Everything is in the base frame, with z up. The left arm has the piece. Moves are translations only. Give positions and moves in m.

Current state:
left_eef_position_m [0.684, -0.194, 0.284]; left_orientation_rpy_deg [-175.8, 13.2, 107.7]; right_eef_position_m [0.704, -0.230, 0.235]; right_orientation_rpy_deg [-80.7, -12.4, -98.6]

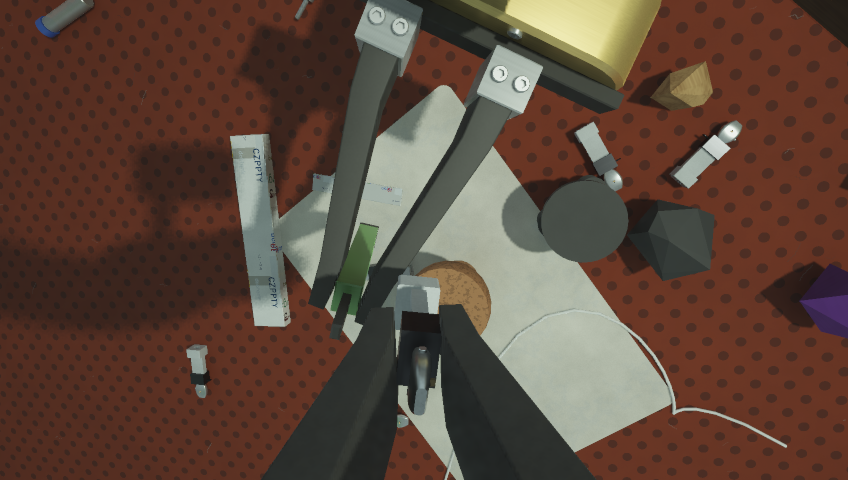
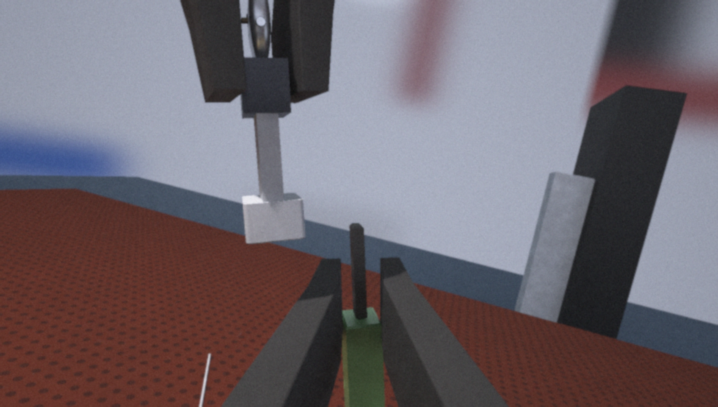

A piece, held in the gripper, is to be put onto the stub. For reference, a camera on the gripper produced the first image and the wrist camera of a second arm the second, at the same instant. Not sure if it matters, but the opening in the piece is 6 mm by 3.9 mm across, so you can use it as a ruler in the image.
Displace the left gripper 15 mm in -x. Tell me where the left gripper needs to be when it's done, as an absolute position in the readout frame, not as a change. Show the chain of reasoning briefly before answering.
Now at [0.684, -0.194, 0.284]
Move by [-0.015, 0.000, 0.000]
x: 0.684 - 0.015 = 0.669
y: -0.194 + 0.000 = -0.194
z: 0.284 + 0.000 = 0.284
Answer: [0.669, -0.194, 0.284]
